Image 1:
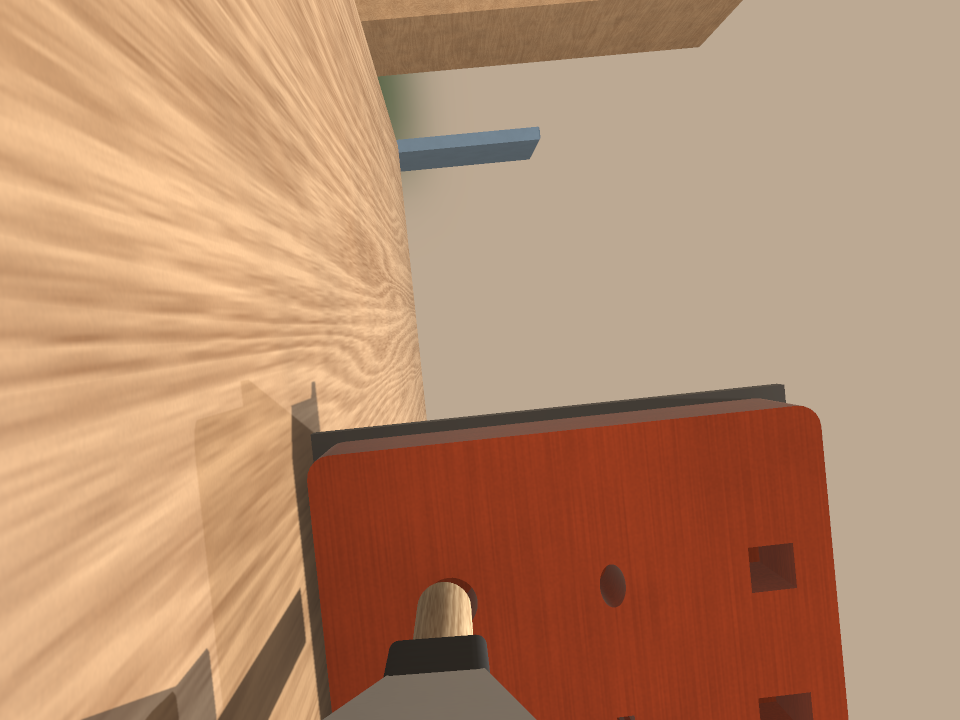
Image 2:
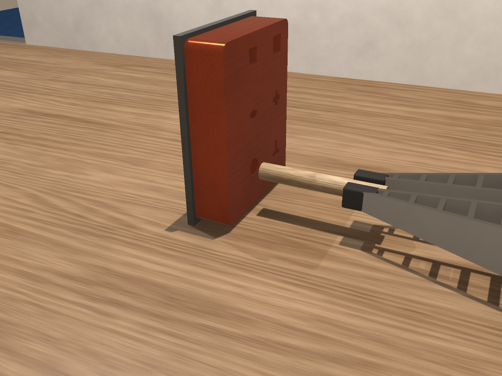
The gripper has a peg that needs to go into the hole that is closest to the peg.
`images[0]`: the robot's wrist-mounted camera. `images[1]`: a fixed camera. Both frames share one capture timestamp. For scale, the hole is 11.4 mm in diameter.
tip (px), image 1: x=444, y=608
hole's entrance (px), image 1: x=451, y=604
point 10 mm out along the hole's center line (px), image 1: x=451, y=620
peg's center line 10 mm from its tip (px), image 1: x=443, y=625
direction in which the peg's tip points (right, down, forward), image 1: [-0.03, -0.02, 1.00]
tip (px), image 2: x=262, y=170
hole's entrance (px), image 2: x=254, y=166
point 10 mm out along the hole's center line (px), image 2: x=268, y=169
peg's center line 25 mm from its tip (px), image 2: x=299, y=178
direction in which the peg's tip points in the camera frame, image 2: [-0.90, -0.20, 0.40]
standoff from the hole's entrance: 6.3 mm
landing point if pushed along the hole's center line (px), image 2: x=253, y=169
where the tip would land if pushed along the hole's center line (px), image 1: x=444, y=598
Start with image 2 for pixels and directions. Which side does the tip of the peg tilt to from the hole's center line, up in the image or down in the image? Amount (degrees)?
0°
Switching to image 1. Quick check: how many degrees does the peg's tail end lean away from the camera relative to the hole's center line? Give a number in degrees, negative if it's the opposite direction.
0
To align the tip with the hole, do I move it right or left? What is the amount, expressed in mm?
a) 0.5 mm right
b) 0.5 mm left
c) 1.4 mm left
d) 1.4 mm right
d
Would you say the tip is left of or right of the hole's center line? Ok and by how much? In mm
1.4 mm left
